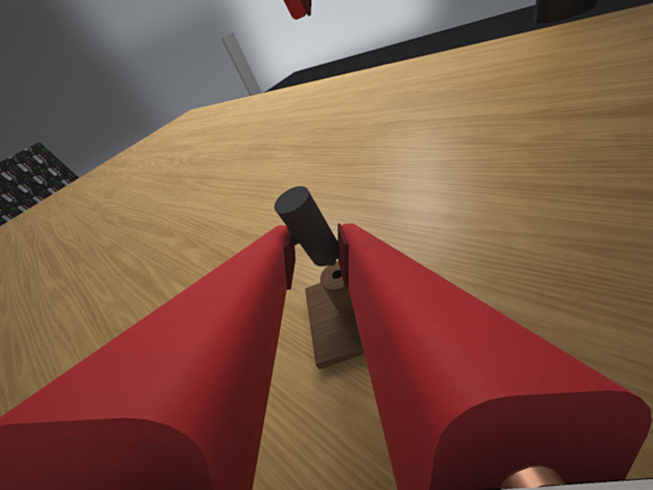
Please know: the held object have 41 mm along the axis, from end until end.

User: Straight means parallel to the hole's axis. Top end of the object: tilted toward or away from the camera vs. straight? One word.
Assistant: toward
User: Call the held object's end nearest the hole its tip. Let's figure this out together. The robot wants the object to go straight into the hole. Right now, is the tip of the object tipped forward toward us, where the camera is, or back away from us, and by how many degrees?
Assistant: Back away from us, 2.5 degrees.
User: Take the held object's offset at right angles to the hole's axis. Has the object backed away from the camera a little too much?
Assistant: No
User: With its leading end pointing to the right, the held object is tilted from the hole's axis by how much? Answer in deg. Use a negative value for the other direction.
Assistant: 4.1
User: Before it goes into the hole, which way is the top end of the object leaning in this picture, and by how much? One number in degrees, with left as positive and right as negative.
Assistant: 4.1°
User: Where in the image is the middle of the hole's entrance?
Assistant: (337, 274)
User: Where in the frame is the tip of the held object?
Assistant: (332, 263)
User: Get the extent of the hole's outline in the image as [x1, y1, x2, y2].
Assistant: [331, 269, 342, 279]
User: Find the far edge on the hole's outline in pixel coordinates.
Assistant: (335, 270)
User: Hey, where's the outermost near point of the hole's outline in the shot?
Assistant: (339, 278)
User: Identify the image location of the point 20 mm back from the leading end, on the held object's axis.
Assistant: (314, 235)
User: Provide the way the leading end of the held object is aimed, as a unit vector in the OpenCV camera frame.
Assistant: [0.39, 0.62, 0.68]
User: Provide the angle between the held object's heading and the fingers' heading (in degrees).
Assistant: 65.1
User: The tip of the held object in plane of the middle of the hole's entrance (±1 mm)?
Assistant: No
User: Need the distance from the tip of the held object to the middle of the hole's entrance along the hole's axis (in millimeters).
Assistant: 12.5
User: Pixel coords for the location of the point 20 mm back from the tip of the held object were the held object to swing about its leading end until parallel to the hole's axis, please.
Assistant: (317, 233)
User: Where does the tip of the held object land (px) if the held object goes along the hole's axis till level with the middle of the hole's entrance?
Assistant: (340, 279)
